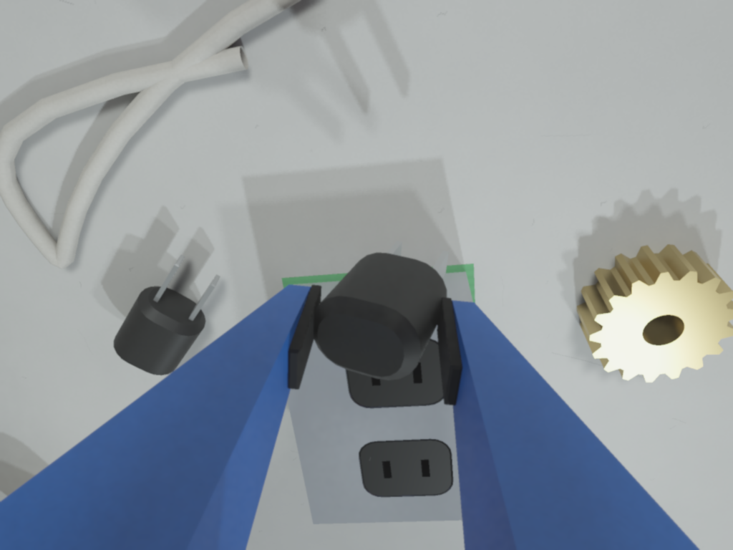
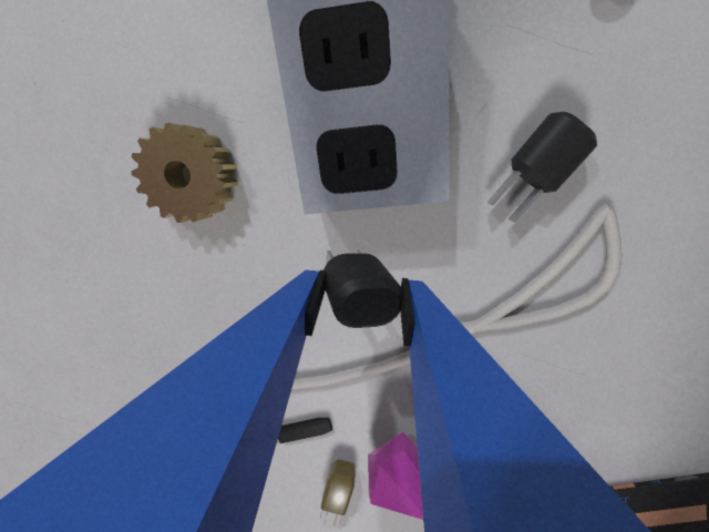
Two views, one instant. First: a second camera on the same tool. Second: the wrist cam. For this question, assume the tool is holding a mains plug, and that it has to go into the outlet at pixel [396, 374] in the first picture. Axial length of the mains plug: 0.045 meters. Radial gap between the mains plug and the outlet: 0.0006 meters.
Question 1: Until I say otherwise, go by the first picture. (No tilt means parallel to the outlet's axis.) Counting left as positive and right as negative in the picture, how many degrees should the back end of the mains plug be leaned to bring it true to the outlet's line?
-17°
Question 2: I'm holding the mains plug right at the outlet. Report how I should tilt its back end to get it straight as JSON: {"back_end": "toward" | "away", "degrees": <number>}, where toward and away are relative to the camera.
{"back_end": "toward", "degrees": 2}
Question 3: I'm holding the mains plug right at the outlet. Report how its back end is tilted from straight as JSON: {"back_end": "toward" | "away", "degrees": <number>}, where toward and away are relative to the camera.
{"back_end": "away", "degrees": 2}
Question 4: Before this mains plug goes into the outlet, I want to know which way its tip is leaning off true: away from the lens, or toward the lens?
Toward the lens
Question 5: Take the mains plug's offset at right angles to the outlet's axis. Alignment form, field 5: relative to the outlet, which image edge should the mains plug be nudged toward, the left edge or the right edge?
Left edge
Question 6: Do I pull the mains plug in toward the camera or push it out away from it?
Push it out away from the camera, 39.4 mm.
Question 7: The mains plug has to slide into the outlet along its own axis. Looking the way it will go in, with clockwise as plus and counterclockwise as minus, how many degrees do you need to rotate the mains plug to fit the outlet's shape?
-11°
